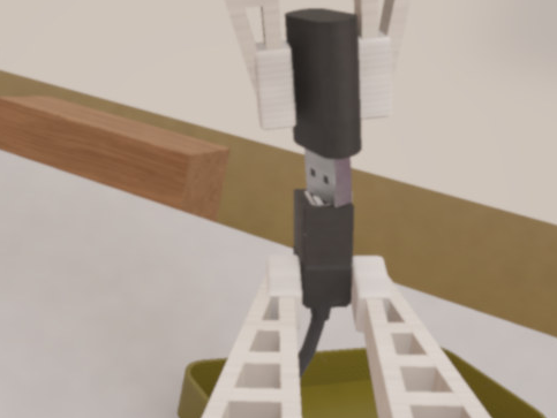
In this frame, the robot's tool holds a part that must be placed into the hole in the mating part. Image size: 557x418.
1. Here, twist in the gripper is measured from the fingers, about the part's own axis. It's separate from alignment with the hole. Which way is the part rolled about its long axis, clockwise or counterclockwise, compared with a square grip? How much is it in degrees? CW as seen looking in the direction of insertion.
counterclockwise, 24.8°
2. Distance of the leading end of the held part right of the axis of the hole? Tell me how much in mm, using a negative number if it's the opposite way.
1.5
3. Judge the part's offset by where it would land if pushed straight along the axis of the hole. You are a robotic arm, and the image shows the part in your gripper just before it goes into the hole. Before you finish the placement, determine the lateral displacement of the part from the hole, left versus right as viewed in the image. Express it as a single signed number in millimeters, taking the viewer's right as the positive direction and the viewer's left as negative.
+1.5 mm
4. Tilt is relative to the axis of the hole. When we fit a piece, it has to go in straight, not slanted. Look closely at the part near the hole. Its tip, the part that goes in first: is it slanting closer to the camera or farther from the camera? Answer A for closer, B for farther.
B
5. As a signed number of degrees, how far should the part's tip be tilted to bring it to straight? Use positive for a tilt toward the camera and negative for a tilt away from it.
+10.3°
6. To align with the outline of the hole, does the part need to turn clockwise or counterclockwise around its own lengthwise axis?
clockwise
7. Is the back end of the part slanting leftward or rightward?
It slants leftward.
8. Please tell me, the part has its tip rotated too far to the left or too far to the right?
Too far to the right.
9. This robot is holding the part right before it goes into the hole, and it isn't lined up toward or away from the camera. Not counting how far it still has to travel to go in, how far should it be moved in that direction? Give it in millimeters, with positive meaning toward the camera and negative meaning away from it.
-3.9 mm
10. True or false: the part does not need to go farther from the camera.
False
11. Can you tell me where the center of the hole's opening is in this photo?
(322, 197)
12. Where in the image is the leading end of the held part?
(329, 197)
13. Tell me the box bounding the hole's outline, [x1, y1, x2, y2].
[307, 191, 338, 204]
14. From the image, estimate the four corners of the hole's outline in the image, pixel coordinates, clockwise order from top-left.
(307, 191), (328, 191), (338, 204), (315, 204)
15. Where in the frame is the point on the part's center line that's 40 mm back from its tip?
(319, 14)
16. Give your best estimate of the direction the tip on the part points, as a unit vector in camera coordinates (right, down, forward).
[0.10, 0.90, 0.43]
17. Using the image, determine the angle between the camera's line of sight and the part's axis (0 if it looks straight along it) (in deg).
66.2°
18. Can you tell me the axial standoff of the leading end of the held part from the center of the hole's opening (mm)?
1.1 mm
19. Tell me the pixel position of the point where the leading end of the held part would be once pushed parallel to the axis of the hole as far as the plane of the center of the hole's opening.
(329, 201)
